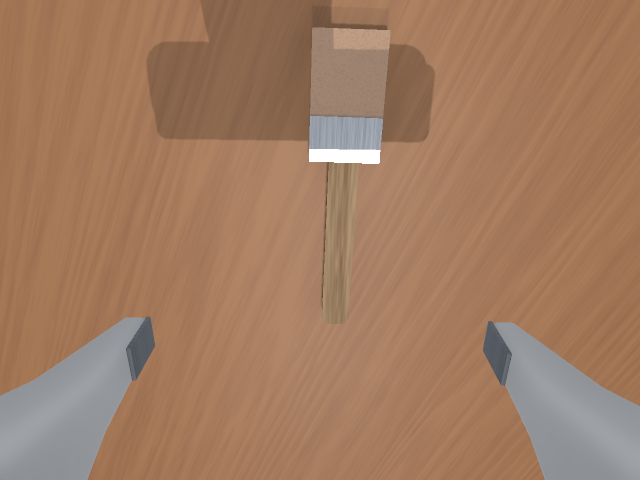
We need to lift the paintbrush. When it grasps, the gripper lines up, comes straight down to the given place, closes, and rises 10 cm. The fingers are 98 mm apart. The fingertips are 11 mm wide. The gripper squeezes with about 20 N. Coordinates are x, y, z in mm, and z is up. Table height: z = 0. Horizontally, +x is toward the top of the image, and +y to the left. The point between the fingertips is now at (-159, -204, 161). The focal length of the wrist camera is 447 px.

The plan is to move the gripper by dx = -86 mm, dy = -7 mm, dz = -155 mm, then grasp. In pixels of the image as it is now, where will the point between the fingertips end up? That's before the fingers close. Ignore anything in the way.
(330, 303)

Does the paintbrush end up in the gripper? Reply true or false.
true
